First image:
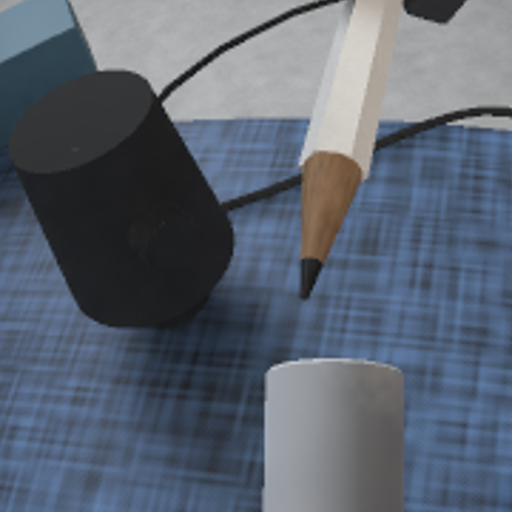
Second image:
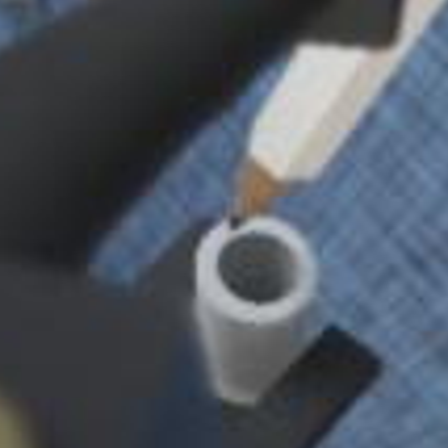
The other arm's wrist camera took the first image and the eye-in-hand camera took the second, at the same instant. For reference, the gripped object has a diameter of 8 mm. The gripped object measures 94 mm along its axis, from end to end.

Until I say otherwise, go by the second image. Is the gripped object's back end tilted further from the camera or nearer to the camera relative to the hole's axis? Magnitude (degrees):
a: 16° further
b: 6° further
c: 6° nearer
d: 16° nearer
b
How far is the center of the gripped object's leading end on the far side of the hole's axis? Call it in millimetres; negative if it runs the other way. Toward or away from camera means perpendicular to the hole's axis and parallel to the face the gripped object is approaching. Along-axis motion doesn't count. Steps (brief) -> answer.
The second image: leading end at (231, 229), hole at (258, 267)
The first image: leading end at (304, 298), hole at (334, 372)
Let g be the gap along the axis, d the offset away from the second image's camera, and s the offset to the right in the second image
s ≈ -3.4 mm
In the second image it looks 3.7 mm out along the axis: 0.41 g + 0.91 d + 0.03 s = 3.7
In the first image it looks 7.5 mm out along the axis: 0.98 g - 0.16 d - 0.12 s = 7.5
Solving: g = 7.4 mm, d = 0.9 mm
Final answer: 0.9
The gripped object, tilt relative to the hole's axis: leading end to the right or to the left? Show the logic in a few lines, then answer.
Leading end at (231, 229)
30 mm back along its center line: (335, 74)
If it were straight, that would be at (244, 79)
The difference has a component of 91.0 px to the right
At about 11.53 px/mm, that's 91.0 / 11.53 = 7.9 mm
Its back end leans asin(7.9 / 30) = 15° that way, so its leading end points to the left
Final answer: left
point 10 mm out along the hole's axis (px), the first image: (335, 279)
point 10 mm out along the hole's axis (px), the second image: (263, 230)
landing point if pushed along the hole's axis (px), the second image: (229, 257)
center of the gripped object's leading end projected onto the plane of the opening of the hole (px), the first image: (302, 369)
